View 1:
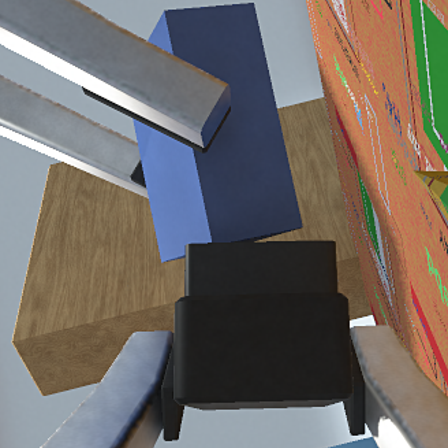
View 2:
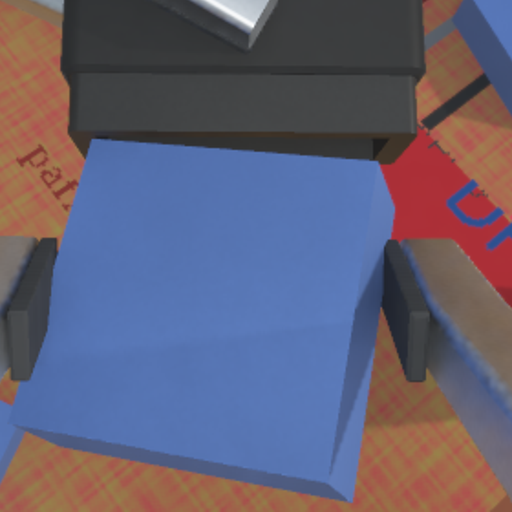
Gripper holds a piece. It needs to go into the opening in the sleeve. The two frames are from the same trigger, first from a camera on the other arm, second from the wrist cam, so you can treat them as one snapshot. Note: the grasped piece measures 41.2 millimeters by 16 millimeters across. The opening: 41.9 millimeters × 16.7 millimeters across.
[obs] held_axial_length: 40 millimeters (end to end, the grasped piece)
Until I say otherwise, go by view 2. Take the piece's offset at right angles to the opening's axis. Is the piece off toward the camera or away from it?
toward

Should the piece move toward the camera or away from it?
away

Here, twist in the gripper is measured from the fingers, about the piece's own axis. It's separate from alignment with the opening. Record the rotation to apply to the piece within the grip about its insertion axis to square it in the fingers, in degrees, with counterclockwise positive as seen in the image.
-17°

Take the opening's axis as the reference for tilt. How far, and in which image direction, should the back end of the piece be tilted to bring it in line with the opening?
12° to the right

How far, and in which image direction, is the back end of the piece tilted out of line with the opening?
12° to the left

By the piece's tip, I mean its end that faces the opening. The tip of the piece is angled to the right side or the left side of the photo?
It is angled to the right side.

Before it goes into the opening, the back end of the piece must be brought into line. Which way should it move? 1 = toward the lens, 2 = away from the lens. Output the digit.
2

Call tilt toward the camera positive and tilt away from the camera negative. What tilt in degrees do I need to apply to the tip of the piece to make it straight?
+11°

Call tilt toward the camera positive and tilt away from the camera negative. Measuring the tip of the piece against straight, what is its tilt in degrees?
-11°

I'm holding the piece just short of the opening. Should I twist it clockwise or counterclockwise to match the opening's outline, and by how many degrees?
Clockwise, 18 degrees.
